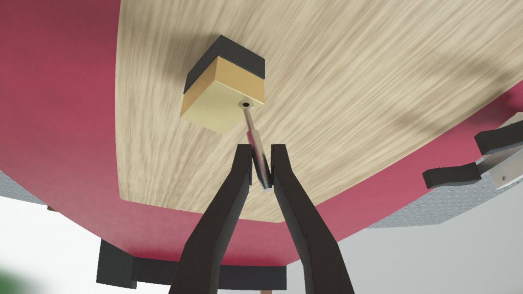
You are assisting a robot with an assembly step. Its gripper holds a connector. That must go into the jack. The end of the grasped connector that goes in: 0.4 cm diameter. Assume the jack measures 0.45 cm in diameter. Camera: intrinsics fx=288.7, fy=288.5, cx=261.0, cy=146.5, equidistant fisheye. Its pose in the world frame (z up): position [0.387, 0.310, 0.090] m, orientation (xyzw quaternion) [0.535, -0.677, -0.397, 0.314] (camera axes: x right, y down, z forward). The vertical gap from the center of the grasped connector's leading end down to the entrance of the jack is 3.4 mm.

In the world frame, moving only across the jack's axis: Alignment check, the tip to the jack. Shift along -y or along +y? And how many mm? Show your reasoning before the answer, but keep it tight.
Move right ≈ 0.0 mm, along [-0.30, -0.96, 0.00]
Move to the far side ≈ 0.0 mm, along [-0.96, 0.30, 0.00]
y: 0.0 × -0.96 + 0.0 × 0.3 = 0.0 mm
Answer: 0.0 mm
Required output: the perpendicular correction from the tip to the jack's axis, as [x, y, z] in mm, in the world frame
[0.0, 0.0, 0.0]
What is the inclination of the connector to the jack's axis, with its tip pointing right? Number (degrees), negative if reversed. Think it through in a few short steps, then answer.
Tip at [245, 109]
50 mm back along its center line: [265, 181]
If it were straight, that would be at [243, 184]
The difference has a component of 22.4 px right
At about 1.85 px/mm, that's 22.4 / 1.85 = 12.1 mm
Its tail end leans asin(12.1 / 50) = 14° that way, so its tip points left
Answer: -14
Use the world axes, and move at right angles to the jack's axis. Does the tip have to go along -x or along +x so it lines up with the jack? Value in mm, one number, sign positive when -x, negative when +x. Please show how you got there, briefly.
Move right ≈ 0.0 mm, along [-0.30, -0.96, 0.00]
Move to the far side ≈ 0.0 mm, along [-0.96, 0.30, 0.00]
x: 0.0 × -0.3 + 0.0 × -0.96 = 0.0 mm
Answer: 0.0
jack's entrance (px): [246, 104]
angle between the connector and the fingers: 29°
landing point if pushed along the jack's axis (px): [246, 104]
